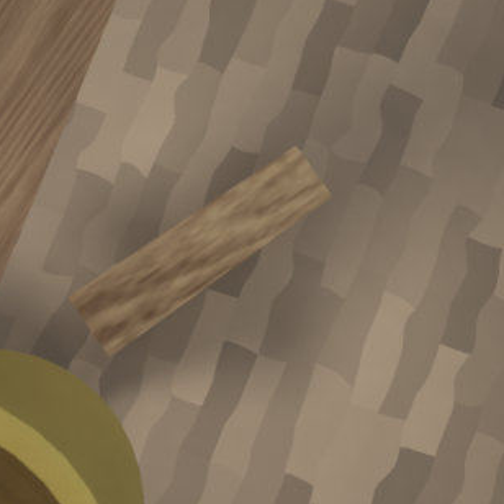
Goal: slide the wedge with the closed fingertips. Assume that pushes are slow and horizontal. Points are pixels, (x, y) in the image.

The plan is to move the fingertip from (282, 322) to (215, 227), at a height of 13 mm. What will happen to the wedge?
It slides, and turns counterclockwise by about 30° (seen from above).
